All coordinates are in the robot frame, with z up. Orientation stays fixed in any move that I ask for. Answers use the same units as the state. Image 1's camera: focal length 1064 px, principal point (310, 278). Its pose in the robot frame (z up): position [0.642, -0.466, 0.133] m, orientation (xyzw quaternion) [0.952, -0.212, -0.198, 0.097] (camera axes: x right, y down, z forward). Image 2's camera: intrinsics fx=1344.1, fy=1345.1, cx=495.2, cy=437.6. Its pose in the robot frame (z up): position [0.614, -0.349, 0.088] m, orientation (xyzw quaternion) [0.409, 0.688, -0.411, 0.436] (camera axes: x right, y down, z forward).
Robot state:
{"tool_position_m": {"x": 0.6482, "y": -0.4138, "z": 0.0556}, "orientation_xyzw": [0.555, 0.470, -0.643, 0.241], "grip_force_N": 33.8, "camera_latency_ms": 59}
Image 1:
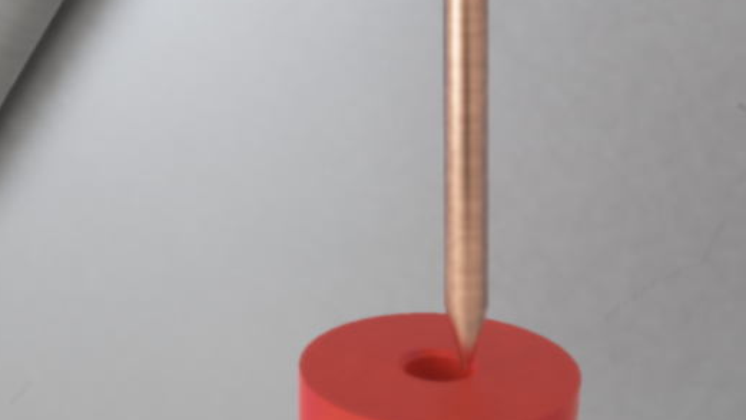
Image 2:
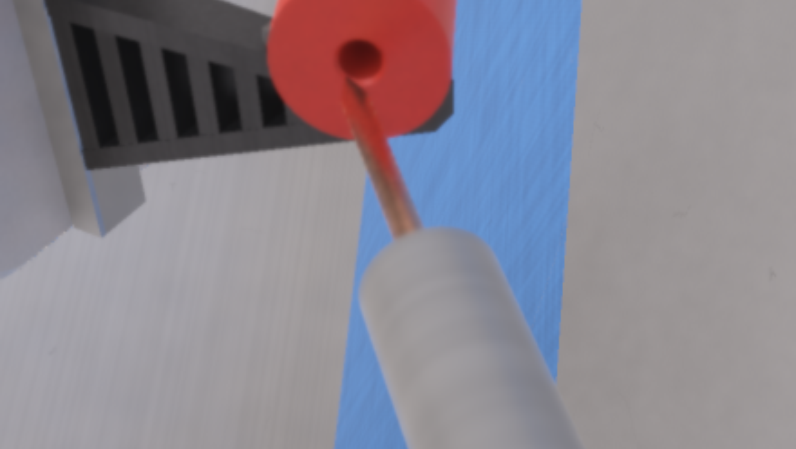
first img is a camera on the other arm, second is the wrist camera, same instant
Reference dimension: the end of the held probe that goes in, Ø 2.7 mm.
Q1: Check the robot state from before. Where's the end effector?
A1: {"x": 0.6482, "y": -0.4138, "z": 0.0556}

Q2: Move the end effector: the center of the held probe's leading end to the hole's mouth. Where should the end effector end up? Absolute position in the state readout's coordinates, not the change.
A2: {"x": 0.6464, "y": -0.4130, "z": 0.0548}
